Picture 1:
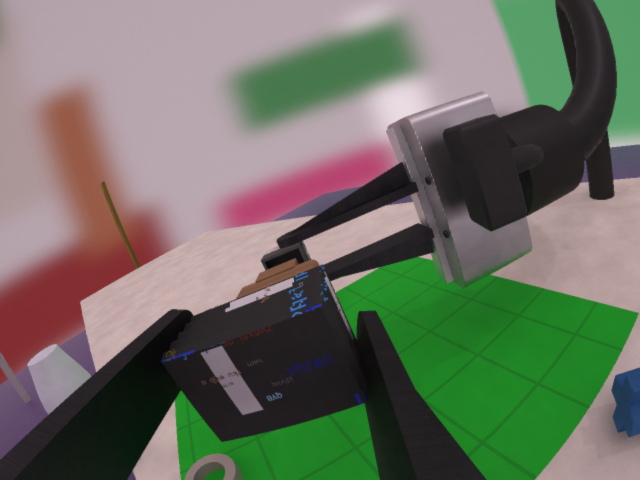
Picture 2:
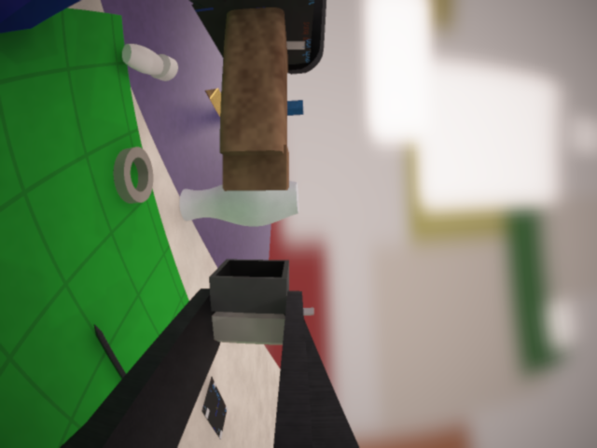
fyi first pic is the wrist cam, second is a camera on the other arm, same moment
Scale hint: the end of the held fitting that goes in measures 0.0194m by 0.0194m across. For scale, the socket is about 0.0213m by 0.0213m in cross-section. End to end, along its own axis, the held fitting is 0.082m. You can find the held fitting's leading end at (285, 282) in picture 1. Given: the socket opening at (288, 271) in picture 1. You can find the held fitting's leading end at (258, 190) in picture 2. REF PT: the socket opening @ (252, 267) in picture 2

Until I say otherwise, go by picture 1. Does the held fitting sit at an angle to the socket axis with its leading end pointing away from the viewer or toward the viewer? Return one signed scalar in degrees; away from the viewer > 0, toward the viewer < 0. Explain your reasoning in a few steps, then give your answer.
Leading end at (285, 282)
50 mm back along its center line: (274, 331)
If it were straight, that would be at (275, 330)
The difference has a component of 1.1 px away from the viewer
At about 2.48 px/mm, that's 1.1 / 2.48 = 0.4 mm
Its tail end leans asin(0.4 / 50) = 0° that way
=> 0

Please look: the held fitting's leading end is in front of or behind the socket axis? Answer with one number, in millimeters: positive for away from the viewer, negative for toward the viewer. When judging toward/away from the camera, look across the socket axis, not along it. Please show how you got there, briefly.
Picture 1: leading end at (285, 282), socket at (288, 271)
Picture 2: leading end at (258, 190), socket at (252, 267)
Let g be the gap along the axis, d the offset away from picture 1's camera, and s the offset to the right in picture 1
s ≈ -0.3 mm
In picture 1 it looks 5.5 mm out along the axis: 0.31 g + 0.95 d = 5.5
In picture 2 it looks 25.1 mm out along the axis: 0.96 g + 0.19 d - 0.19 s = 25.1
Solving: g = 26.7 mm, d = -2.9 mm
=> -2.9

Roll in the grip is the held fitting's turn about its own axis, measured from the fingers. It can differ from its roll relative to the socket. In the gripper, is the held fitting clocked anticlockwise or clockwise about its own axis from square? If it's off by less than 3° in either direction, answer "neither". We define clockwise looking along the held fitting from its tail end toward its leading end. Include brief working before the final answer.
Across its leading end, its midline runs from (269, 289) to (303, 275)
Square in the fingers, that would run from (267, 282) to (304, 282)
So it's rolled about 22° anticlockwise
=> Anticlockwise

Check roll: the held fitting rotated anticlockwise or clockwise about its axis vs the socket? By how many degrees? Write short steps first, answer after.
Across its leading end, its midline runs from (269, 289) to (303, 275)
Matched to the socket, that would run from (269, 289) to (303, 275)
So it's rolled about 0°
=> 0°
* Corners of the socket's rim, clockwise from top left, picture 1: (264, 262), (298, 247), (313, 280), (279, 294)
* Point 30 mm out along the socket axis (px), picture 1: (284, 290)
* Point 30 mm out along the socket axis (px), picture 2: (251, 180)
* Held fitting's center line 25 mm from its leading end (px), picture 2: (259, 115)
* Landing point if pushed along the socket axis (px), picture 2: (259, 269)
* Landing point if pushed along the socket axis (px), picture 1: (289, 266)
